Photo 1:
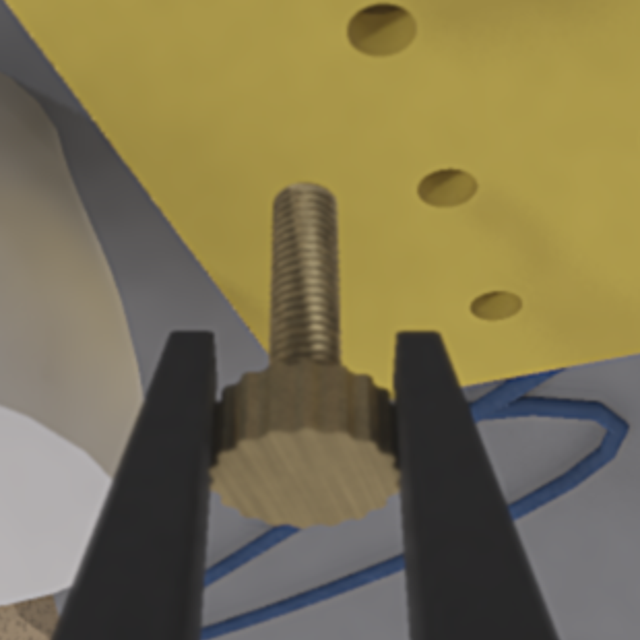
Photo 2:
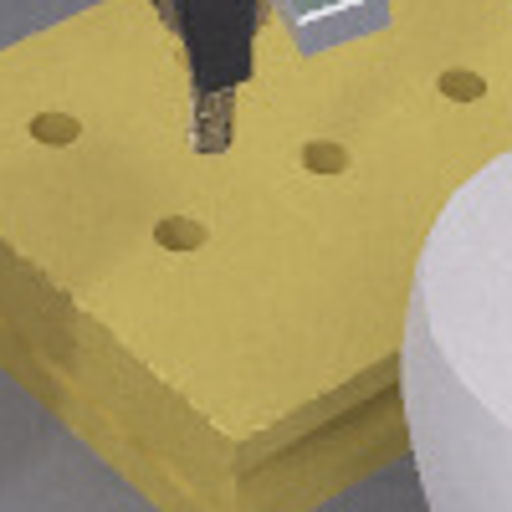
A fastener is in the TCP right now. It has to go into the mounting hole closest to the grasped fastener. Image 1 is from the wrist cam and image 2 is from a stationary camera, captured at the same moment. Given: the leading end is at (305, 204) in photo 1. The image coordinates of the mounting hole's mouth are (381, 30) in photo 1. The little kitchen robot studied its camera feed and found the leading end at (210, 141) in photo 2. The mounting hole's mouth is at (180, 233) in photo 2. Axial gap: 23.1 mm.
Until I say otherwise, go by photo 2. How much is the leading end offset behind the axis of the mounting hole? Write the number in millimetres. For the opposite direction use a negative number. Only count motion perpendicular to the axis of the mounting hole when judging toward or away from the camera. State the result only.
-7
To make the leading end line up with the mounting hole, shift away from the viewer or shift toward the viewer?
Away
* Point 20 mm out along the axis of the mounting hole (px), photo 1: (390, 184)
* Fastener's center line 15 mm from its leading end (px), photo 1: (305, 338)
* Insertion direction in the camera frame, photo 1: [-0.01, -0.84, 0.54]
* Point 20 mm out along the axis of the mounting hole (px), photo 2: (193, 119)
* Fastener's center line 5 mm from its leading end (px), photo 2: (211, 112)
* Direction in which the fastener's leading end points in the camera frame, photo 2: [-0.07, 0.78, 0.62]
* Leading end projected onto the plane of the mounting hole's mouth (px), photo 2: (194, 274)
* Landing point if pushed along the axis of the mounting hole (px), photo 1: (303, 23)
